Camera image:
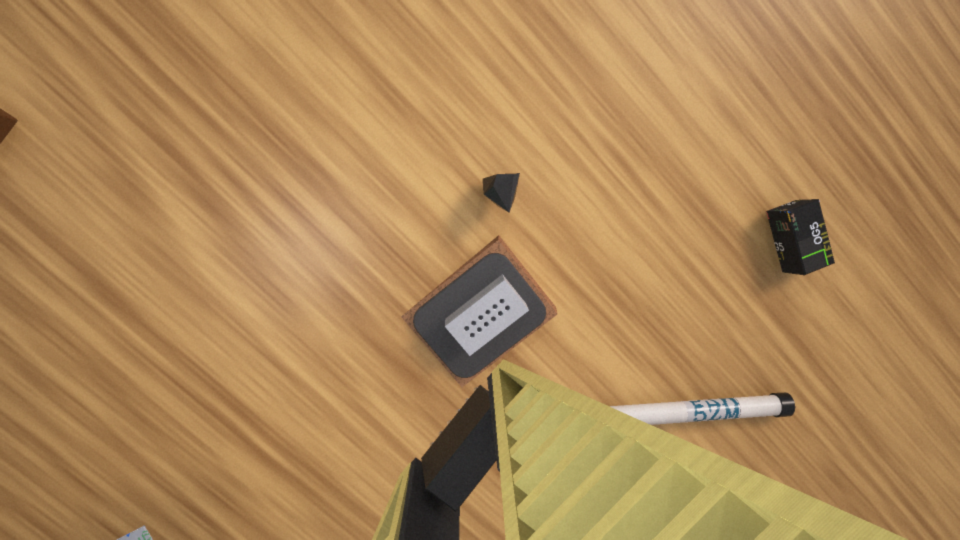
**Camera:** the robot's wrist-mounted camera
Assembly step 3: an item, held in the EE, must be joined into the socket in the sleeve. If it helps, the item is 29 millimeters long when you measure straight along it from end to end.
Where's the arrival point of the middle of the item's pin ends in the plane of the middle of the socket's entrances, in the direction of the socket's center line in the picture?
(457, 325)

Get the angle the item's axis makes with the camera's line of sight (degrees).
16°

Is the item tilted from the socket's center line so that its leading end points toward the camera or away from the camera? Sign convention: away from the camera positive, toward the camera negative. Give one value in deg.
+11

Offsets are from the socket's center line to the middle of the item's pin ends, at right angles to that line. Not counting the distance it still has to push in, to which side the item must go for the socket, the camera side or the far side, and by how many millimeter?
To the camera side, 1.7 mm.

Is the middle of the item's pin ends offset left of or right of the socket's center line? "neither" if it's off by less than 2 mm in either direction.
Left

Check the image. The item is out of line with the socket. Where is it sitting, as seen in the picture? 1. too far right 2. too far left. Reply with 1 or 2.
2

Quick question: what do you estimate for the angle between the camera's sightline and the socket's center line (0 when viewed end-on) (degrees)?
16°

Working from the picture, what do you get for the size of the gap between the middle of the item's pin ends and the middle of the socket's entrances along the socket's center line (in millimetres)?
83.4 mm

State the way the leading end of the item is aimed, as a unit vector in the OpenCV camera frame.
[-0.14, 0.00, 0.99]

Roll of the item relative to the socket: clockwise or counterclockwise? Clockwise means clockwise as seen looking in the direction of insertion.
Counterclockwise

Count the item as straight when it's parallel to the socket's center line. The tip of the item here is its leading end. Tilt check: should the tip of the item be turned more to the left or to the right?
right

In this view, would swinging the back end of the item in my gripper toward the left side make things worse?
No

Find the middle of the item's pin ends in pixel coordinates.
(459, 421)

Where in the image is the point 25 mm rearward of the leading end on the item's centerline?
(472, 451)

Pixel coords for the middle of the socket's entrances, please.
(487, 318)

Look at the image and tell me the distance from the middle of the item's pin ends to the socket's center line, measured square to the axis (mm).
11.7 mm

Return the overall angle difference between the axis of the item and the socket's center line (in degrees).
13°
